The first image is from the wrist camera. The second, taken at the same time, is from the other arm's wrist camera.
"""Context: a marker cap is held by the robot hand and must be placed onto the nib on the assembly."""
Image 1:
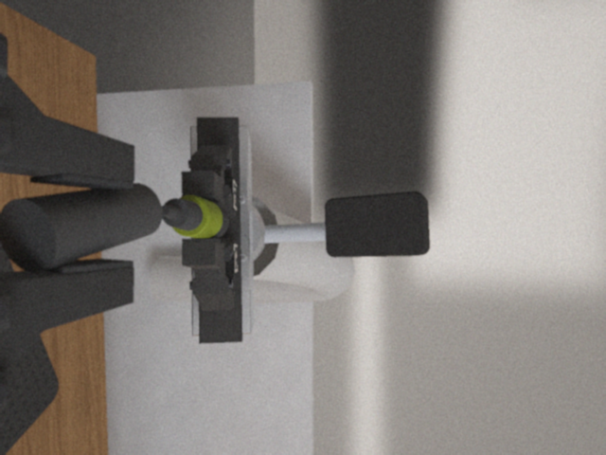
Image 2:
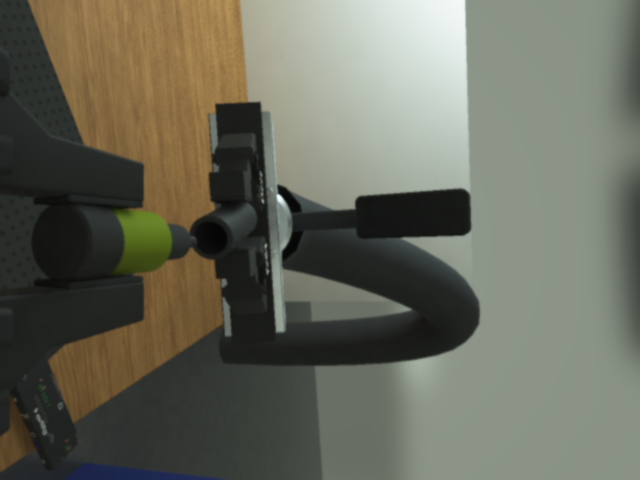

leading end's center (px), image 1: (140, 209)
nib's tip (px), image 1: (164, 210)
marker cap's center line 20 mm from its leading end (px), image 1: (86, 222)
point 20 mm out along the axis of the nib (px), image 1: (132, 202)
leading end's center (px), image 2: (210, 238)
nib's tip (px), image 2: (192, 241)
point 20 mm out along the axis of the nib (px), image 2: (224, 241)
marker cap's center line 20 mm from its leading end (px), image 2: (227, 226)
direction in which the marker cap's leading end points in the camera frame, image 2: [-0.11, 0.25, -0.96]
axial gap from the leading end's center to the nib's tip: 13 mm
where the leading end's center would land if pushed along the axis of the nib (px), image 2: (188, 237)
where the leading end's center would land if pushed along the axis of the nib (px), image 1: (160, 214)
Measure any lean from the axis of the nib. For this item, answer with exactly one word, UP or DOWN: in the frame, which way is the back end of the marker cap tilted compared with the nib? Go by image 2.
UP
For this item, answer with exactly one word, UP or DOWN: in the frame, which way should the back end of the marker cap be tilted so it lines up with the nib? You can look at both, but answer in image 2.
DOWN
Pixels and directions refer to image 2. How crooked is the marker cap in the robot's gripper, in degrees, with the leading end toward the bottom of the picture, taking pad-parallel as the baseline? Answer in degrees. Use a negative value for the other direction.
11
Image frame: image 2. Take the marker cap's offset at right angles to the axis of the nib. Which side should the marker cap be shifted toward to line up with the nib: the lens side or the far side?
the lens side
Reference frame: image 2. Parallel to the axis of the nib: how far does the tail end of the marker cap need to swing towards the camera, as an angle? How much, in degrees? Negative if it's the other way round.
12
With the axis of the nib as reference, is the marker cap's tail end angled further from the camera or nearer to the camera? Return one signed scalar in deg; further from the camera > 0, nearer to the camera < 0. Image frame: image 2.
12
